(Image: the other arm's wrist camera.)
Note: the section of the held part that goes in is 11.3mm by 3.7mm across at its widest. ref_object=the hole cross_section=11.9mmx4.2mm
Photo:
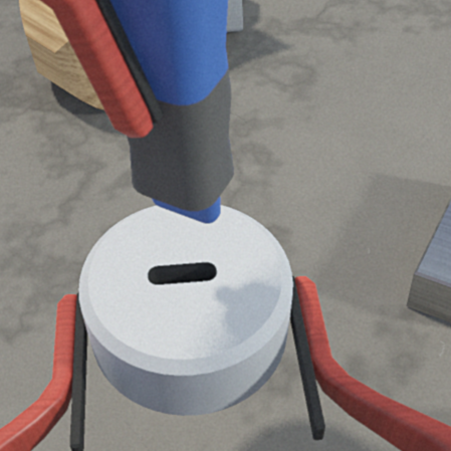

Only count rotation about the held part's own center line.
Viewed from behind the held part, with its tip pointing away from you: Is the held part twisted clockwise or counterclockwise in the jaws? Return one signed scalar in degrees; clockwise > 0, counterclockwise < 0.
0

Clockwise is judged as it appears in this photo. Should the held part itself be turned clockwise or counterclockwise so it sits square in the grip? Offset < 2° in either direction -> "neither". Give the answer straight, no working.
neither
